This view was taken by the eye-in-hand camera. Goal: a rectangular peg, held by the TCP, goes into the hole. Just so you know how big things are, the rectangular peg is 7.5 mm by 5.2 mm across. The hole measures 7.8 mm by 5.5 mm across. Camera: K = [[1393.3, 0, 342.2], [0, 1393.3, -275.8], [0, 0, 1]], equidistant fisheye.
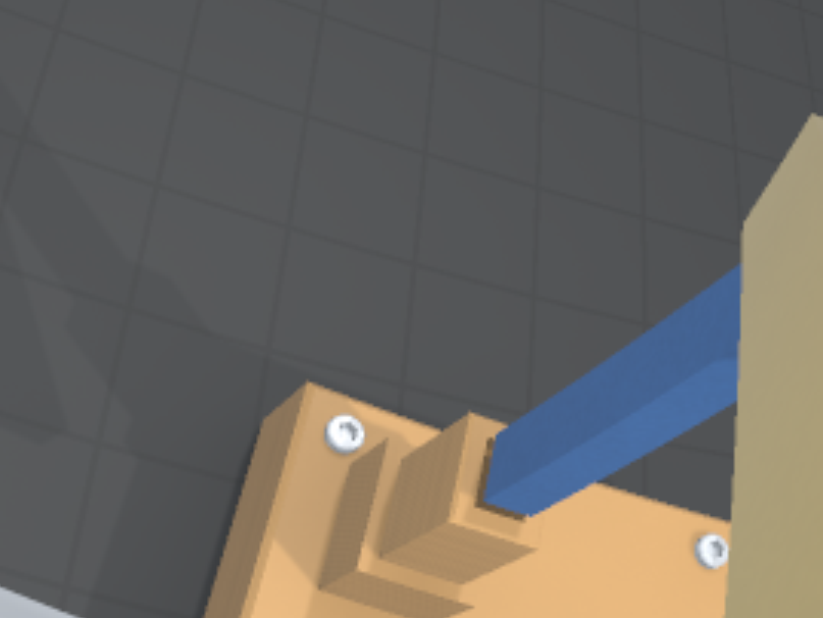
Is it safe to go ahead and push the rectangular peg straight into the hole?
Yes. It's lined up and straight, so guide it straight in.
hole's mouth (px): (506, 479)
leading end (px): (513, 475)
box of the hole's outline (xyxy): [474, 436, 536, 522]
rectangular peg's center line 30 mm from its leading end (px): (691, 364)
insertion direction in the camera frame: [-0.38, 0.69, 0.62]
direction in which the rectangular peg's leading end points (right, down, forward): [-0.38, 0.69, 0.62]
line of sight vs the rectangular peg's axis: 34°
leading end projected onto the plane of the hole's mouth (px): (505, 480)
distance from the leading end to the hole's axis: 0.1 mm
